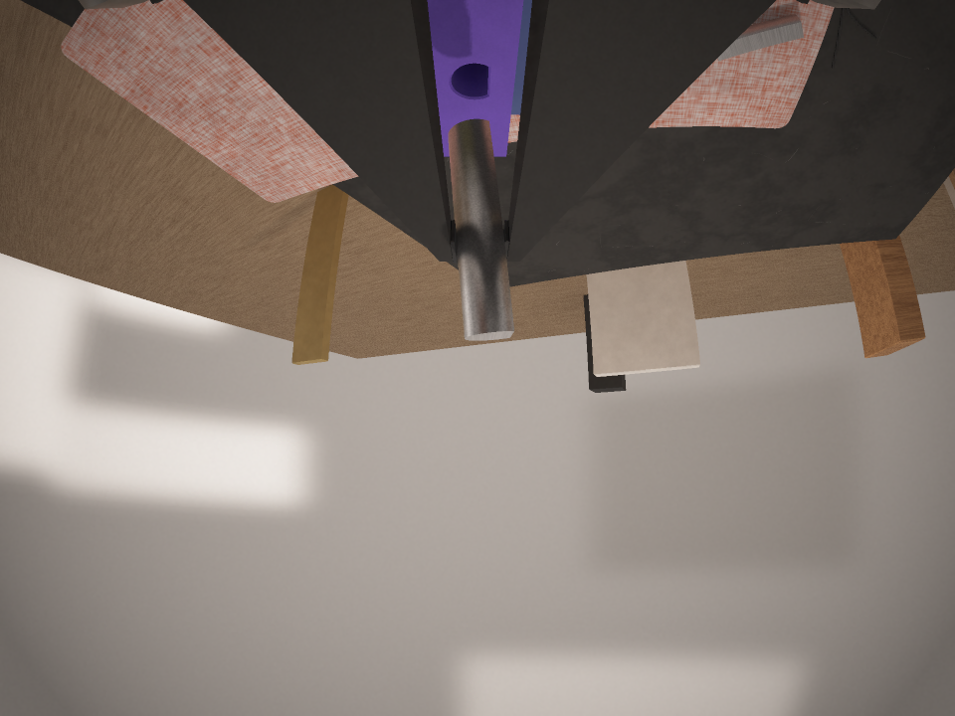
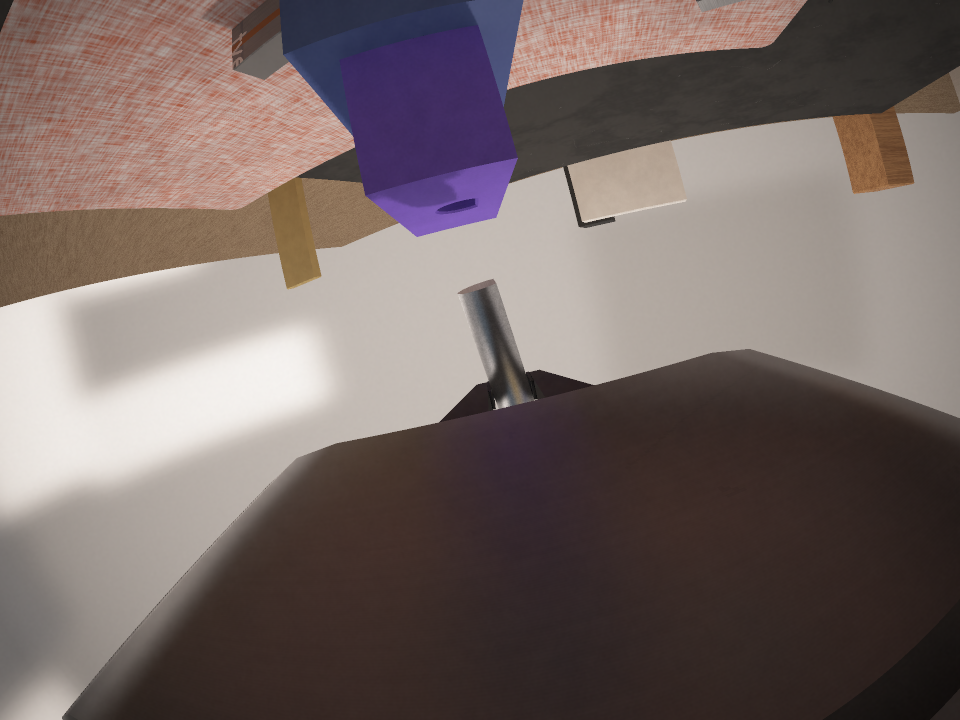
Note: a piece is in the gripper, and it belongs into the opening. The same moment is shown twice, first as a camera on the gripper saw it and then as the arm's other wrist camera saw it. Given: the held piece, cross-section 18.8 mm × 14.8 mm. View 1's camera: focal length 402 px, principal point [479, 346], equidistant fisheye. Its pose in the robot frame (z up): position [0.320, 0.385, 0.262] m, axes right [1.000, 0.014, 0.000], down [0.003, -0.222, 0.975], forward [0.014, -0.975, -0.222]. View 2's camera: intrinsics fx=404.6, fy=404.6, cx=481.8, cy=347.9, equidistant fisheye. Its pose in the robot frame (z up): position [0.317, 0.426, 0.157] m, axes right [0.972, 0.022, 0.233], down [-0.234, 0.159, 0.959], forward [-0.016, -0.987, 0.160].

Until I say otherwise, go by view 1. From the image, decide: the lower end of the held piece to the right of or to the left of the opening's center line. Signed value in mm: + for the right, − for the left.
0
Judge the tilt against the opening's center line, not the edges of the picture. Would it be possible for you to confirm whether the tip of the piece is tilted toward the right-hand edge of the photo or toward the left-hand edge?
It is tilted toward the left-hand edge.
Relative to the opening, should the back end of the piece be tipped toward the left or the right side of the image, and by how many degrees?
Toward the left side, 5 degrees
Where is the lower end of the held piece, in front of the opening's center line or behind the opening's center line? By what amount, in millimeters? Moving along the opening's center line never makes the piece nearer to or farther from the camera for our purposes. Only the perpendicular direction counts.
0 mm
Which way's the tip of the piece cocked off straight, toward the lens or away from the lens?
Toward
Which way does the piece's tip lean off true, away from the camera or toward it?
Toward
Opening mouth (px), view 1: [474, 81]
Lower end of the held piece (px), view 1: [473, 134]
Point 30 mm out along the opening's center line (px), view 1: [473, 132]
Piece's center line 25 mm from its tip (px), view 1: [480, 192]
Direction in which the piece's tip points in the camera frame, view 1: [-0.09, -0.99, 0.10]
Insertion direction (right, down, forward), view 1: [0.00, -0.97, 0.22]
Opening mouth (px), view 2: [461, 206]
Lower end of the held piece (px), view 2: [481, 285]
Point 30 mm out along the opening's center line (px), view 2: [480, 282]
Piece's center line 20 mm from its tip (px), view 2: [497, 334]
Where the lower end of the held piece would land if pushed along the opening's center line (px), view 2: [461, 206]
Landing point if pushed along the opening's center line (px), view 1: [474, 82]
